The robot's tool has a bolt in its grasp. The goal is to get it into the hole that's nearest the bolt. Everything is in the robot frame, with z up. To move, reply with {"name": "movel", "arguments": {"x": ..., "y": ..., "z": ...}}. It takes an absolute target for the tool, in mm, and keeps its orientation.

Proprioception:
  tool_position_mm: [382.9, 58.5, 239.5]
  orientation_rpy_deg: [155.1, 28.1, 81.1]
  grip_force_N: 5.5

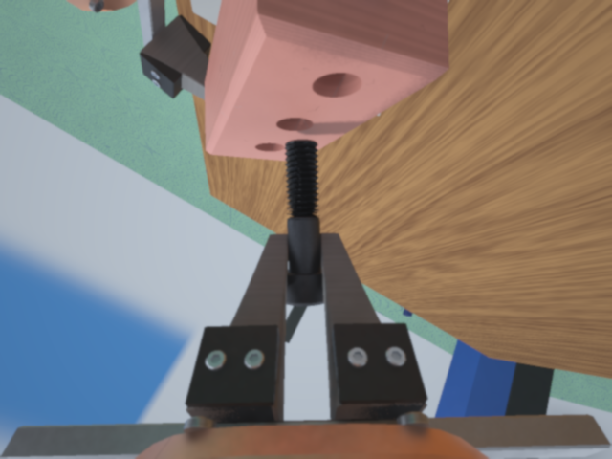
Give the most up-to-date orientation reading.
[155.1, 28.1, 81.1]
